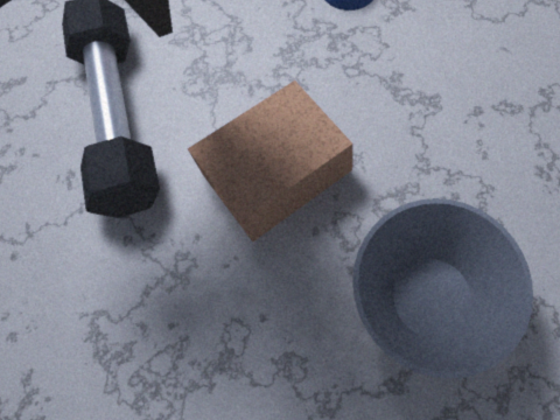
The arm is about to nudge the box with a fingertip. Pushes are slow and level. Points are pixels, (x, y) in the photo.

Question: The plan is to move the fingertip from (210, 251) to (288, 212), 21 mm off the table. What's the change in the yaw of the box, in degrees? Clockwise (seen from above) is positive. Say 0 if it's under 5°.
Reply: -29
